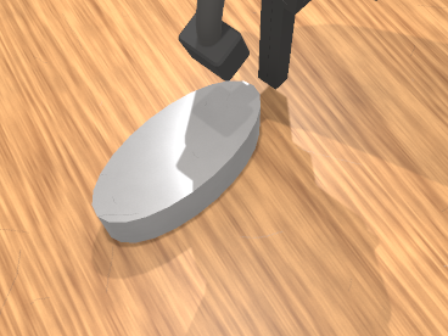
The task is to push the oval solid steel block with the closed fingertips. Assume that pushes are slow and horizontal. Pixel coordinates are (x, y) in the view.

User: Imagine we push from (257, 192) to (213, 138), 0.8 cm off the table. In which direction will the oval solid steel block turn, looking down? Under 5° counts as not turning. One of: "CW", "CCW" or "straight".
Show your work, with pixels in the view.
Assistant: In the view, it goes mostly up.
The center of mass is at (183, 160). Projected to the push's height, it's at (184, 166).
The push's line passes right of the center of mass.
Pushing up, right of the center of mass, turns it counterclockwise.
Answer: CCW
